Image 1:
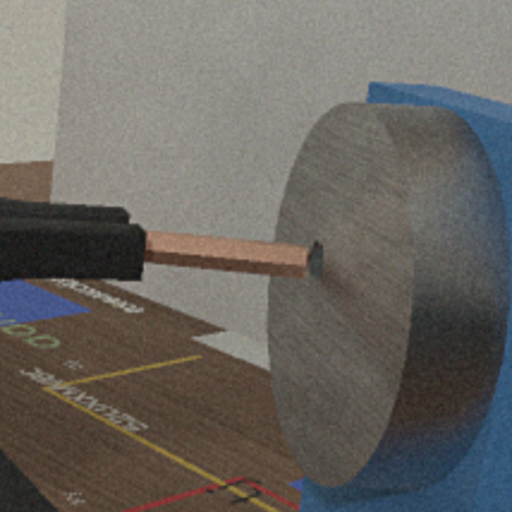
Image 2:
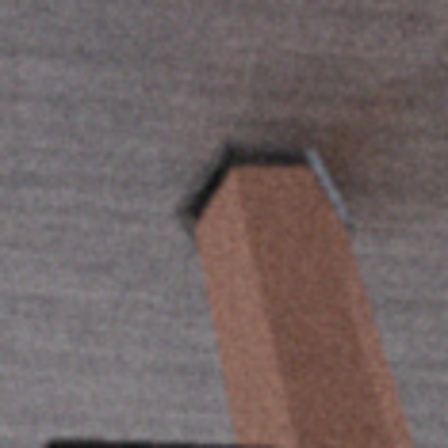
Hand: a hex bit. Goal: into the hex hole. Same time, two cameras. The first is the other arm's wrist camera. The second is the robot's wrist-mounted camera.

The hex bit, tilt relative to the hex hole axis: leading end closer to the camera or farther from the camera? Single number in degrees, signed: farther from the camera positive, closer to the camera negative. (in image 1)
-11

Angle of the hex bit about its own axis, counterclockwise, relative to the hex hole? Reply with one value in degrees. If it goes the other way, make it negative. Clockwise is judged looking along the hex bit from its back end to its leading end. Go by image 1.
2

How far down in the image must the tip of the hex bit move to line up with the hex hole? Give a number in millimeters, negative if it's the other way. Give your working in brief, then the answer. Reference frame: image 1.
Leading end at (306, 262), hex hole at (316, 261)
Gap along the axis ≈ 2.0 mm
Pushed straight in, it lands at (315, 262)
Its miss has a component of 1.6 px down in the image
Scale that way ≈ 4.54 px/mm
Offset = 1.6 / 4.54 = 0.4 mm
So: -0.4

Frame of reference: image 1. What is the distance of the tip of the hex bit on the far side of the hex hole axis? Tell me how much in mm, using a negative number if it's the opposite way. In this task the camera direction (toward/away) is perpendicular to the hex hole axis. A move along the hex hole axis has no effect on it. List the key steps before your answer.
Image 1: leading end at (306, 262), hex hole at (316, 261)
Image 2: leading end at (269, 224), hex hole at (264, 217)
Let g be the gap along the axis, d the offset away from image 1's camera, and s the offset downward in image 1
s ≈ 0.4 mm
In image 1 it looks 2.1 mm out along the axis: 0.94 g + 0.34 d = 2.1
In image 2 it looks 0.4 mm across the axis (right is positive): 0.88 d - 0.47 s = 0.4
Solving: g = 2.0 mm, d = 0.7 mm
So: 0.7

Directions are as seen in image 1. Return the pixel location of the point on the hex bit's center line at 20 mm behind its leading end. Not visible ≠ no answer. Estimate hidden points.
(214, 253)

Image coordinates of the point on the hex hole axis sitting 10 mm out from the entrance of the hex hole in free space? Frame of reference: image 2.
(242, 289)

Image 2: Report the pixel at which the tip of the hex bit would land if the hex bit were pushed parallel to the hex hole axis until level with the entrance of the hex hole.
(273, 210)

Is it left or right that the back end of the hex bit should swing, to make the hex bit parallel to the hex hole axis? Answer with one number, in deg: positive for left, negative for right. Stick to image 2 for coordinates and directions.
11
